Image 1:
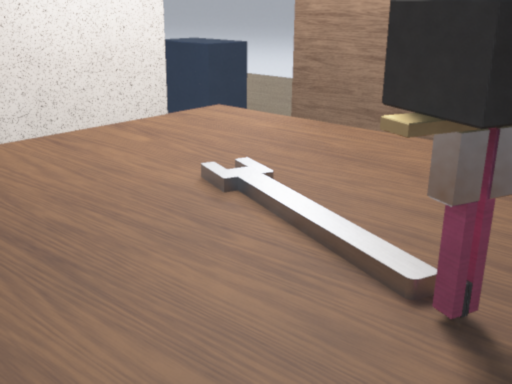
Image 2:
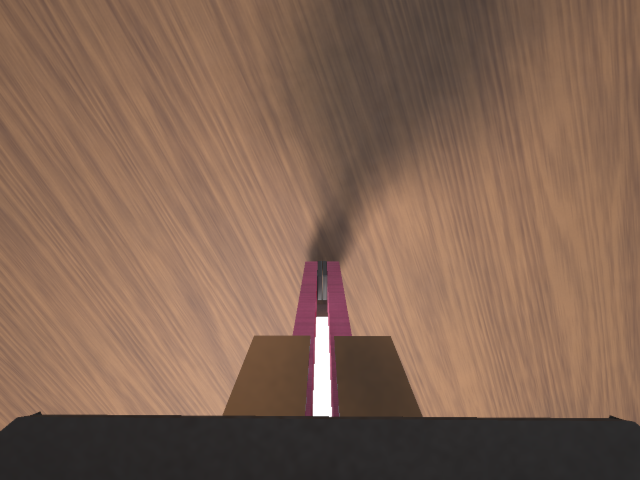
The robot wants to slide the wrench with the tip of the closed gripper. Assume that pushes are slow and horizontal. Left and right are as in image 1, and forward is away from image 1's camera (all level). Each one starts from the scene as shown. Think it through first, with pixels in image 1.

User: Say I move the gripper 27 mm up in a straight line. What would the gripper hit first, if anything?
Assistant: Path of the gripper's tip: (454, 311) to (461, 263)
Height above the table: 4 mm to 31 mm
Nothing is in the way.
Answer: Nothing

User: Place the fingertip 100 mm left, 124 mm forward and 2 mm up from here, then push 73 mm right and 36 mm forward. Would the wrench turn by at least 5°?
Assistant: Center of mass: (290, 206)
Path: (256, 216) to (351, 200)
Looking along the push, its line passes 7 mm right of the center of mass.
Pushing on the right turns it counterclockwise.
Answer: Yes.
